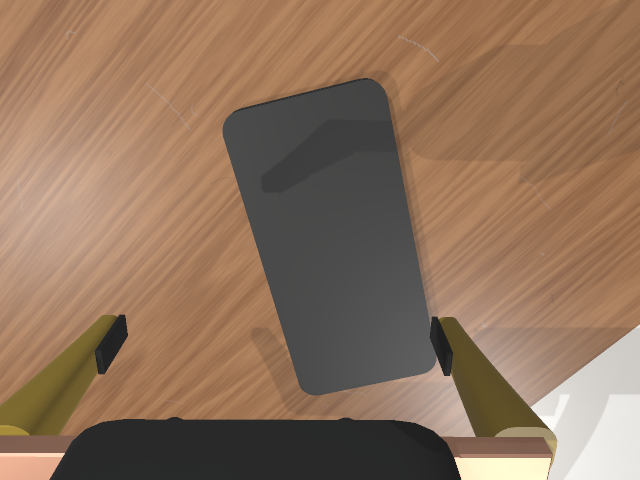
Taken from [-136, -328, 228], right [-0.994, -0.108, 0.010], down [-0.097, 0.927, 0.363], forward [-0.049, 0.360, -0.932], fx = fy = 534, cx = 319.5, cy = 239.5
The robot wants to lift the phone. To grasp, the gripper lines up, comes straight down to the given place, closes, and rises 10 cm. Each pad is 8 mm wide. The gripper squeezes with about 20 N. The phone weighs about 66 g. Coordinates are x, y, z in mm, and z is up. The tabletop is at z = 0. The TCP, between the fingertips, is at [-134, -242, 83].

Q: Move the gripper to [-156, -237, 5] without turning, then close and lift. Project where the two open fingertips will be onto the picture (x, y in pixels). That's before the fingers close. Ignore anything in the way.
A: [233, 250] and [441, 252]

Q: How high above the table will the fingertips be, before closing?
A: 5 mm

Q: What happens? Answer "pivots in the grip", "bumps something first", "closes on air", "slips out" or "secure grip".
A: secure grip

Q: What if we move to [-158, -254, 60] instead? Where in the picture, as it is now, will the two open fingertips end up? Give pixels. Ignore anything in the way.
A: [218, 267] and [491, 269]

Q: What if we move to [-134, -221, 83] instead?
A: [128, 381] and [418, 382]

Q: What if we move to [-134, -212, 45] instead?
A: [160, 340] and [397, 342]

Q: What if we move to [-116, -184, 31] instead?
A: [127, 375] and [342, 376]

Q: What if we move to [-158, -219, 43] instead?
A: [222, 329] and [458, 330]

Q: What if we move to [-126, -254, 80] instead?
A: [102, 282] and [409, 284]

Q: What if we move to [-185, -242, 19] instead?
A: [296, 258] and [516, 260]
